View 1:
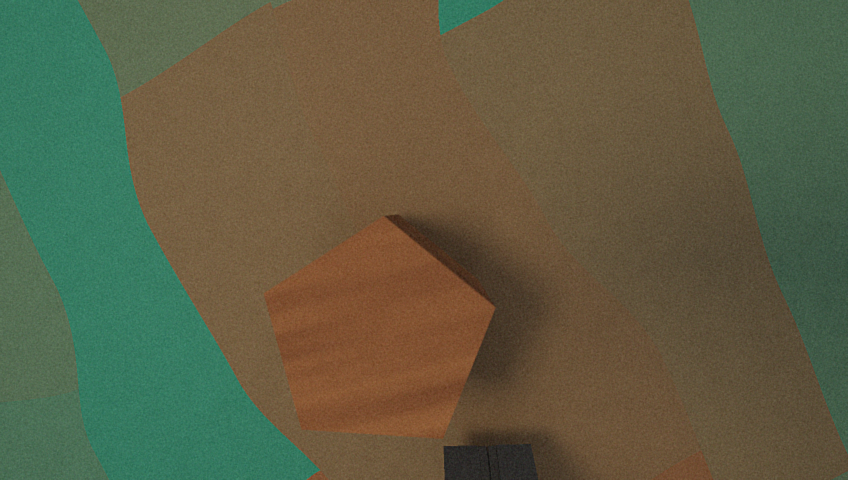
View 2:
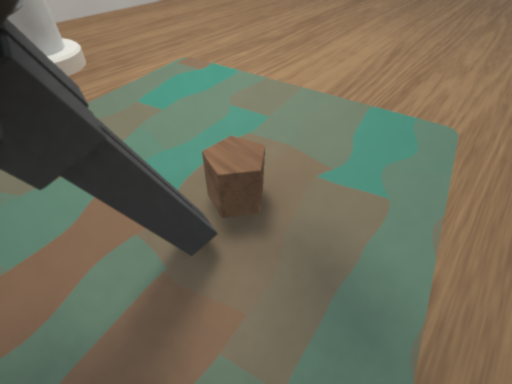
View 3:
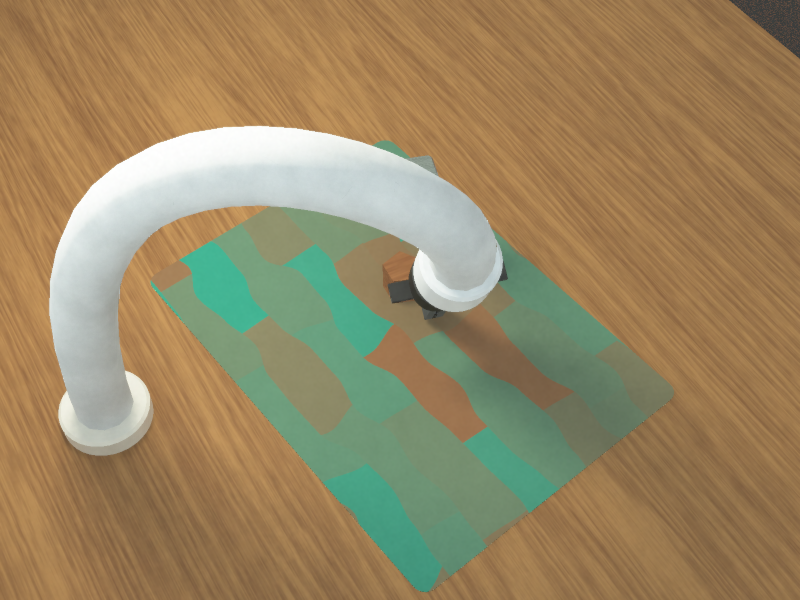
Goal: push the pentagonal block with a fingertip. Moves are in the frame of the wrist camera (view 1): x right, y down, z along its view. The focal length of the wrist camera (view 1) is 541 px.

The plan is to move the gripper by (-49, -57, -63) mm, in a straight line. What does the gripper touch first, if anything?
The pentagonal block
